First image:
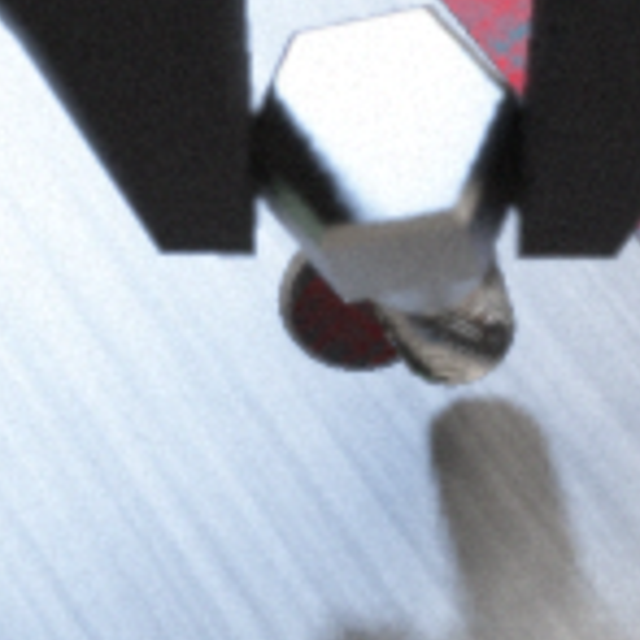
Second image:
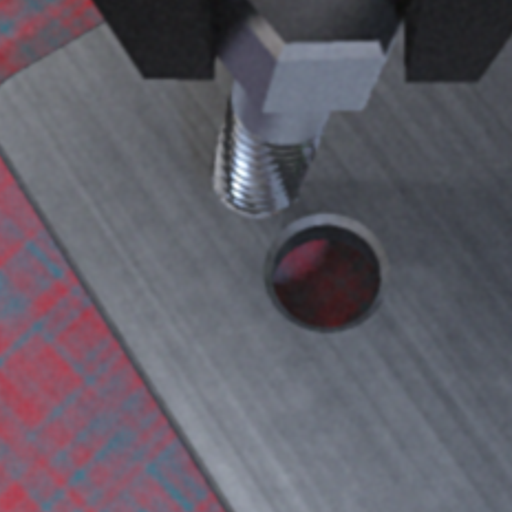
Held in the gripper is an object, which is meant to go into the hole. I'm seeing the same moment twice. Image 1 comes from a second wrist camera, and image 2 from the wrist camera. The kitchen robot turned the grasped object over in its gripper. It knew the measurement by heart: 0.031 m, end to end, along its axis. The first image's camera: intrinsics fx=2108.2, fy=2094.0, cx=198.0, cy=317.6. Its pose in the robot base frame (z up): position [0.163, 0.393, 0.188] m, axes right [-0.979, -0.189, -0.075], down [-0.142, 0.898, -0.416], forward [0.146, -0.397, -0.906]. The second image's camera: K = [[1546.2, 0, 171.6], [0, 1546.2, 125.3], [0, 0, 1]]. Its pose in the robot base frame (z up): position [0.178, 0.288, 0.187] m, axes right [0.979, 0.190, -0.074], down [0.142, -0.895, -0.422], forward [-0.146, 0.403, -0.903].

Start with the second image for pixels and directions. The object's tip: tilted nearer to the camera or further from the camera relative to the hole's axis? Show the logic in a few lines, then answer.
If it were straight, the object would be seen about 23° from end-on
It's seen about 28° from end-on
Its top leans 28 - 23 = 5° further from the camera, so its tip points nearer to the camera
Answer: Nearer

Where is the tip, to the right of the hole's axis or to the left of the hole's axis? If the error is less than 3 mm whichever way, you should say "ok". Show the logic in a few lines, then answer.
Tip at (256, 178), hole at (326, 272)
Gap along the axis ≈ 7.5 mm
Pushed straight in, it lands at (258, 211)
Its miss has a component of 67.3 px to the left
Scale that way ≈ 11.37 px/mm
Offset = 67.3 / 11.37 = 5.9 mm
Answer: Left

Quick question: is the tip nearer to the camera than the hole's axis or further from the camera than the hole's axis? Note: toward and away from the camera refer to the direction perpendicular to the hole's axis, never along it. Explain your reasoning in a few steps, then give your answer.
The second image: tip at (256, 178), hole at (326, 272)
The first image: tip at (454, 329), hole at (359, 297)
Let g be the gap along the axis, d the offset away from the second image's camera, and s the offset to the right in the second image
s ≈ -5.9 mm
In the second image it looks 7.6 mm out along the axis: 0.34 g + 0.94 d + 0.06 s = 7.6
In the first image it looks -2.1 mm out along the axis: 0.42 g - 0.91 d = -2.1
Solving: g = 7.5 mm, d = 5.8 mm
Answer: Further

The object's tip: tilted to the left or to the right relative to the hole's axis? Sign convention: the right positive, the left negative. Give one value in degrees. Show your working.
Tip at (256, 178)
20 mm back along its center line: (294, 56)
If it were straight, that would be at (249, 71)
The difference has a component of 45.1 px to the right
At about 13.68 px/mm, that's 45.1 / 13.68 = 3.3 mm
Its top leans asin(3.3 / 20) = 9° that way, so its tip points to the left
Answer: -9

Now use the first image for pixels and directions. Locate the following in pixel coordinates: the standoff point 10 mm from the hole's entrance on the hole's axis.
(358, 230)

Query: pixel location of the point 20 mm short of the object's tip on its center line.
(406, 203)

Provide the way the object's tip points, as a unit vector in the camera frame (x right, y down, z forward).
[0.24, 0.35, 0.91]

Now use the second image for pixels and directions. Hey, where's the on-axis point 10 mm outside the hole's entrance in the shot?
(328, 231)

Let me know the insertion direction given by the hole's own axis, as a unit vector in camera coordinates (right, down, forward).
[0.07, 0.42, 0.90]

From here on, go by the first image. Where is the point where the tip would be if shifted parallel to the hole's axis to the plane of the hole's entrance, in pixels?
(449, 375)

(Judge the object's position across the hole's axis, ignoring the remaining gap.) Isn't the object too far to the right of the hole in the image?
Yes

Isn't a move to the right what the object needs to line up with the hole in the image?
No

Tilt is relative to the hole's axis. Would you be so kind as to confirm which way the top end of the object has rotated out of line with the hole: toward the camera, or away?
Toward

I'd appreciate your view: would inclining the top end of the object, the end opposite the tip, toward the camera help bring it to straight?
No
